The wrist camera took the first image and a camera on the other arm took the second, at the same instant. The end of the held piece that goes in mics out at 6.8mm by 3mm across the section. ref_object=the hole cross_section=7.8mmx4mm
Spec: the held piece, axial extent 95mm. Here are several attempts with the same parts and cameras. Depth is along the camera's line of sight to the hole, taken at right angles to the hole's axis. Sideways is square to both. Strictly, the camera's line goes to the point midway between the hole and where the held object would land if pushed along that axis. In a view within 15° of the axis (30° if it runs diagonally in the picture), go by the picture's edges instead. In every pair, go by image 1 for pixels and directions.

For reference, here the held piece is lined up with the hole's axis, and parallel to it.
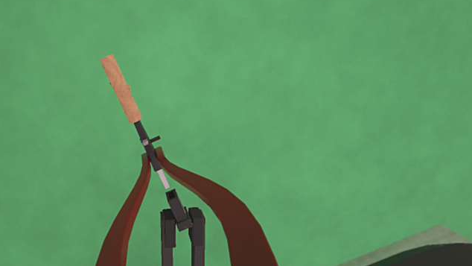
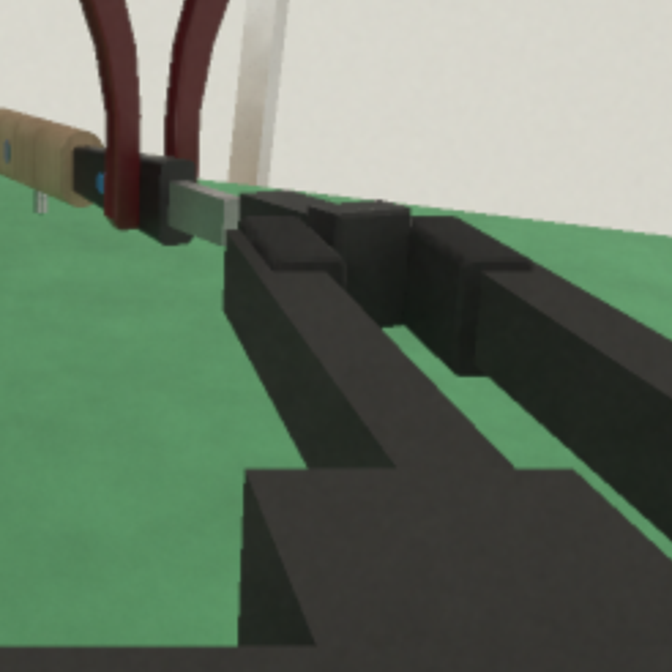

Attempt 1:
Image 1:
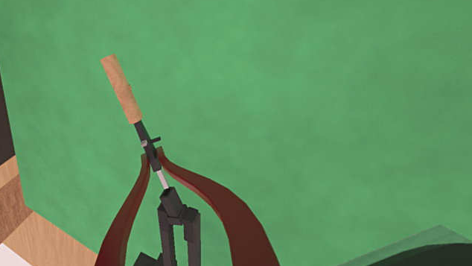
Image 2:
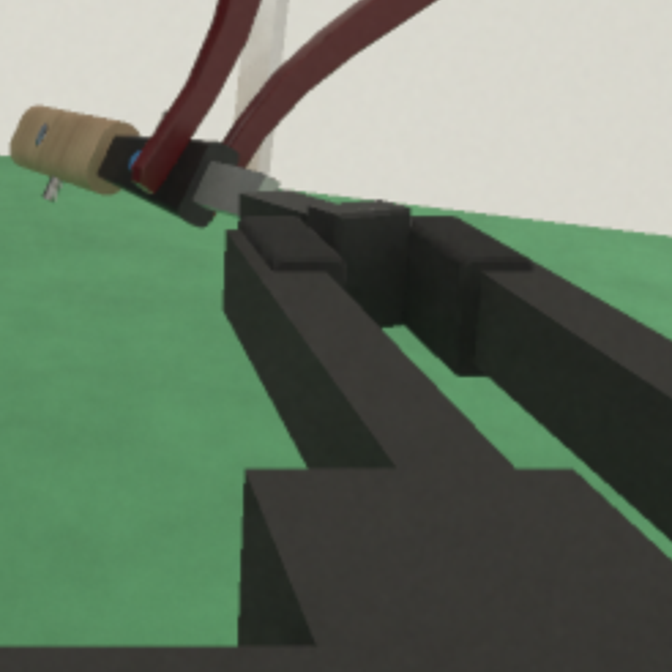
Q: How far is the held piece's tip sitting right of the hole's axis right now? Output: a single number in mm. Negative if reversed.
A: 2
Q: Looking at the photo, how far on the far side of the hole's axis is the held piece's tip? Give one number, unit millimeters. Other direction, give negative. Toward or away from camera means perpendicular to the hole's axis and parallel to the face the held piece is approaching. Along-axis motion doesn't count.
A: -6
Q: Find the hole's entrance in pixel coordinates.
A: (166, 192)

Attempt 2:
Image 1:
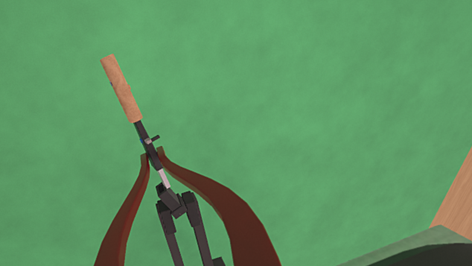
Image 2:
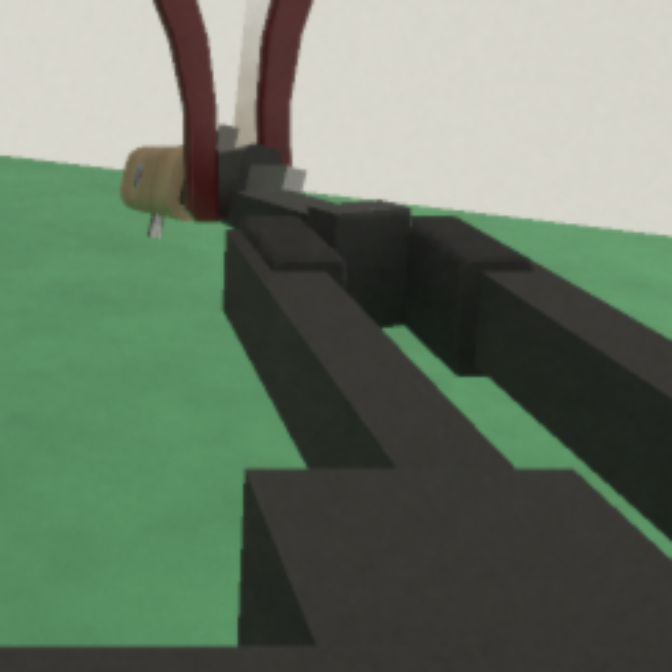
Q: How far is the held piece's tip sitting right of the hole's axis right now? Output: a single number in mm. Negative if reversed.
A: 4
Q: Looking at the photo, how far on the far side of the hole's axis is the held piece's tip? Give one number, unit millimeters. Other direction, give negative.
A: -6
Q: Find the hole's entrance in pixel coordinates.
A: (160, 188)

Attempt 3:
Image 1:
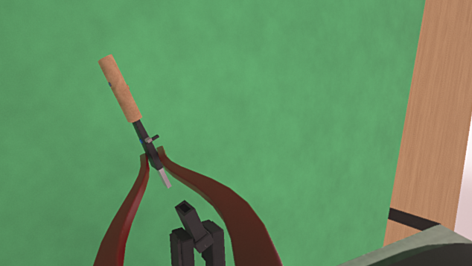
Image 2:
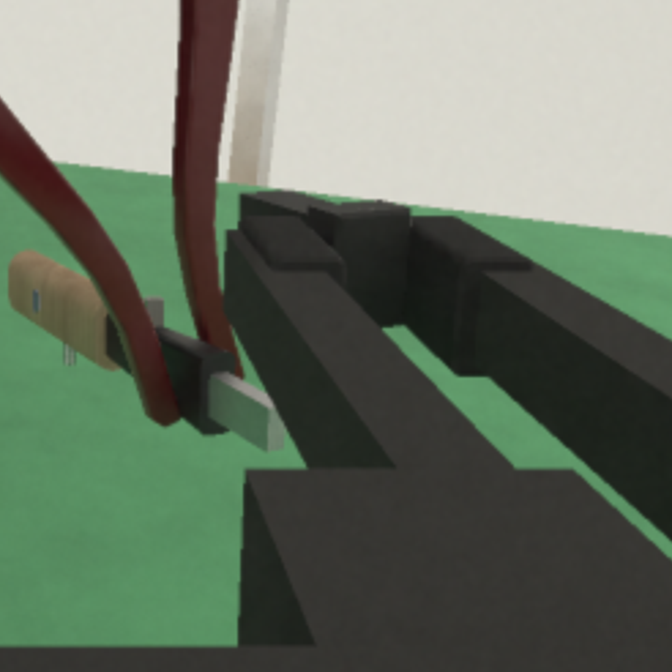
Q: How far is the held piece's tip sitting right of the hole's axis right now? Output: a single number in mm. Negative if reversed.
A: -3
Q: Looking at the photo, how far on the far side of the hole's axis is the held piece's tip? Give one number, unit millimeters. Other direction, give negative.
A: 29
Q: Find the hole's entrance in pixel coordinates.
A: (184, 207)

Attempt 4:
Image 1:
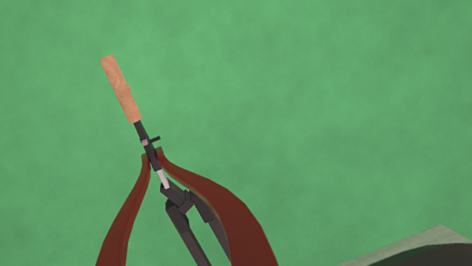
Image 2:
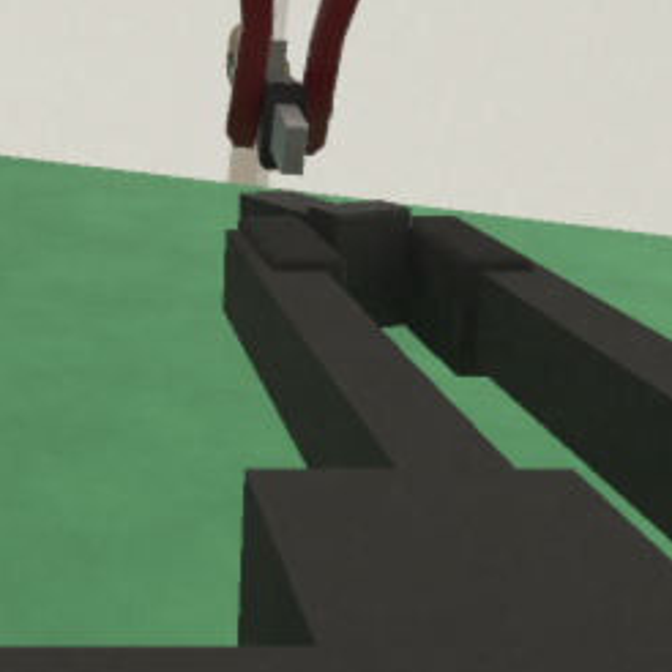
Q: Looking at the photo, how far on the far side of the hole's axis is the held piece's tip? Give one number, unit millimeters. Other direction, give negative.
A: -12
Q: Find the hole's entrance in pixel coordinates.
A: (163, 184)
